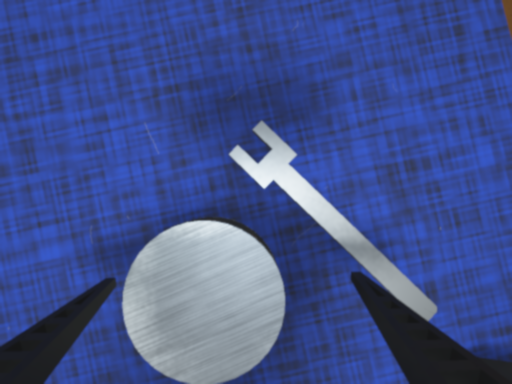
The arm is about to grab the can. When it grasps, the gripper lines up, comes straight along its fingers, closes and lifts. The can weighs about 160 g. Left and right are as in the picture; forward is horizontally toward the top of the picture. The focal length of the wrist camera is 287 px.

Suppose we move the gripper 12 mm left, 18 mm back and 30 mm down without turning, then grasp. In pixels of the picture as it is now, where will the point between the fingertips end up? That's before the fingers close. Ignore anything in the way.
(215, 296)

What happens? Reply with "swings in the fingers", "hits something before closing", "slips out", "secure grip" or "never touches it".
secure grip

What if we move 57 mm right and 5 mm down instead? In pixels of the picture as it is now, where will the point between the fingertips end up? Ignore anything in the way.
(354, 275)

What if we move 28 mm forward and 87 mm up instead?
(195, 250)

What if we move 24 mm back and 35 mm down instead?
(237, 303)
